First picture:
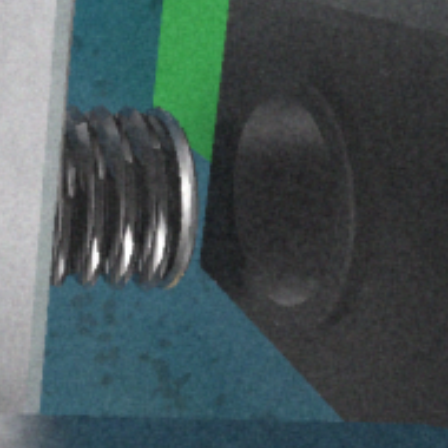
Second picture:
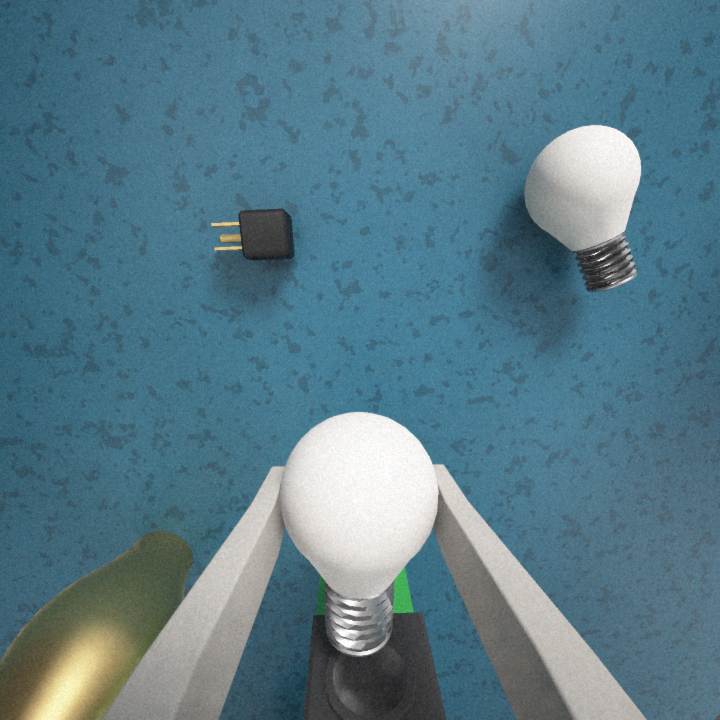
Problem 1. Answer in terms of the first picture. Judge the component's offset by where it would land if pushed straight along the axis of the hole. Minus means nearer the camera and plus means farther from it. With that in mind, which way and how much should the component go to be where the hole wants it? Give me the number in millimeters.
-10.4 mm
